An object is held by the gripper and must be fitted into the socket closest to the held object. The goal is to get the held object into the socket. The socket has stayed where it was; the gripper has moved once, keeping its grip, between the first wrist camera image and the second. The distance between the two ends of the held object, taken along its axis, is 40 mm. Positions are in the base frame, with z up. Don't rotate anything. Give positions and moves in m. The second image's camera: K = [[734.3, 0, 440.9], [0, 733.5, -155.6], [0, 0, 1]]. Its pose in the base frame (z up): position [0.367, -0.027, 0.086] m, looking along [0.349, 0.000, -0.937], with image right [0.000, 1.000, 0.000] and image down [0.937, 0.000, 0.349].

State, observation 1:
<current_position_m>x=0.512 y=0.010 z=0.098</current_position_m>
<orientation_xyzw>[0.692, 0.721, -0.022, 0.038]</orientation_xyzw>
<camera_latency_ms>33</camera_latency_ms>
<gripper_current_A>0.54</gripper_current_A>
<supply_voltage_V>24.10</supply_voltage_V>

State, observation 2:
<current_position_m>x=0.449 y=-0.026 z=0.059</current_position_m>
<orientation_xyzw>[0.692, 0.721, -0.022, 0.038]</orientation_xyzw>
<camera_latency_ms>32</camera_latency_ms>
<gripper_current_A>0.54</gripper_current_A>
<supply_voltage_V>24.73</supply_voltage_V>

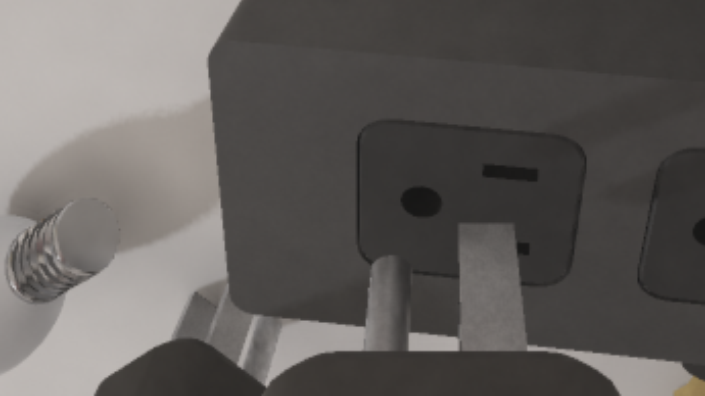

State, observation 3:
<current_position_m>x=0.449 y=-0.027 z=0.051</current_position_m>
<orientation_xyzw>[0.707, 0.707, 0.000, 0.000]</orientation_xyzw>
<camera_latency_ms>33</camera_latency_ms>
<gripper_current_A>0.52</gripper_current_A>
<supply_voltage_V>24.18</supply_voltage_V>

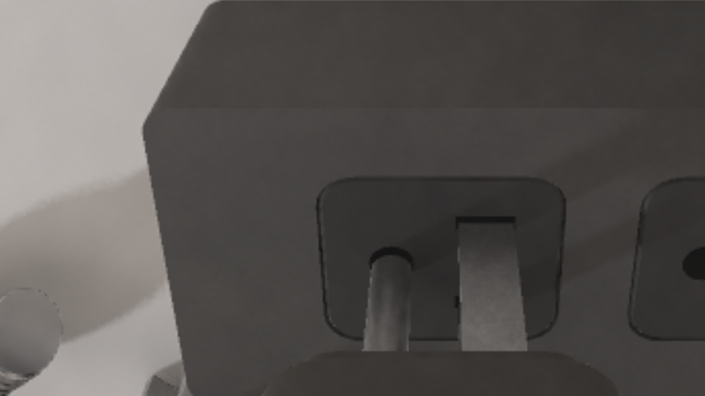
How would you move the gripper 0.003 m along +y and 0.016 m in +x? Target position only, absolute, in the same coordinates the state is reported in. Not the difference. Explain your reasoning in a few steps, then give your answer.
Now at x=0.449 y=-0.027 z=0.051
Move by x=0.016 y=0.003 z=0.000
x: 0.449 + 0.016 = 0.465
y: -0.027 + 0.003 = -0.024
z: 0.051 + 0.000 = 0.051
Answer: x=0.465 y=-0.024 z=0.051
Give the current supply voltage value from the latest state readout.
24.18 V
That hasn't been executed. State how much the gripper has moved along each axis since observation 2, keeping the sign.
x=0.000 y=-0.001 z=-0.008
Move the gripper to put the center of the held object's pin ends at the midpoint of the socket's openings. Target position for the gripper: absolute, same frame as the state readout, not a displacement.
x=0.449 y=-0.027 z=0.051
